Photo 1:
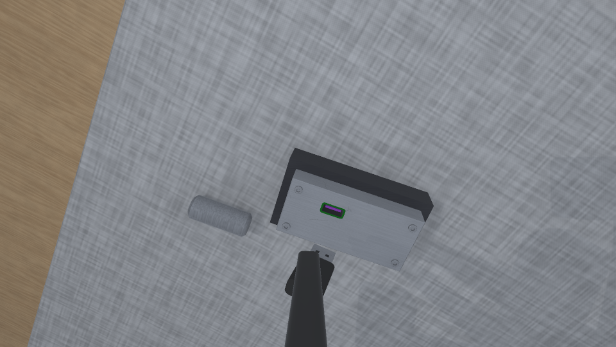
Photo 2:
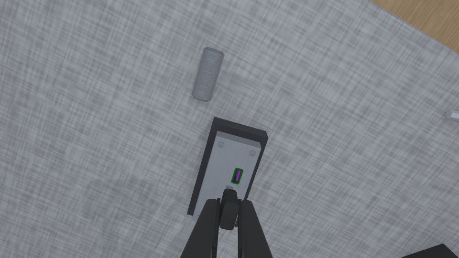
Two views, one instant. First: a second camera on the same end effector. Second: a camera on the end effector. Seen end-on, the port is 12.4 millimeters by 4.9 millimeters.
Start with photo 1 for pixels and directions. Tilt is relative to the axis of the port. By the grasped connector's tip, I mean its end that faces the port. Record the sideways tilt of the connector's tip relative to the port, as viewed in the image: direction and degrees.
Right, 10°
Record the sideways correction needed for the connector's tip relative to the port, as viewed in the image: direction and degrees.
Left, 10°
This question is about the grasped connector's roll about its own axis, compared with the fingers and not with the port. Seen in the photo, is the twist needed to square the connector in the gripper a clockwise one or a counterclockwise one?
It's a counterclockwise twist.
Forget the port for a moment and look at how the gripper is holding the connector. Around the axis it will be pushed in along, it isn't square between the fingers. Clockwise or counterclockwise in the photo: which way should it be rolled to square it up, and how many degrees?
counterclockwise, 13 degrees
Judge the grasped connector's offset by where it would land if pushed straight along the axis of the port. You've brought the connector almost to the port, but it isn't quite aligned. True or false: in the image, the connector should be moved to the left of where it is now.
False
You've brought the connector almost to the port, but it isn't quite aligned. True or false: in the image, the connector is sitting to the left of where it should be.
True
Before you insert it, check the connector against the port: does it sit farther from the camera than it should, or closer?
Farther
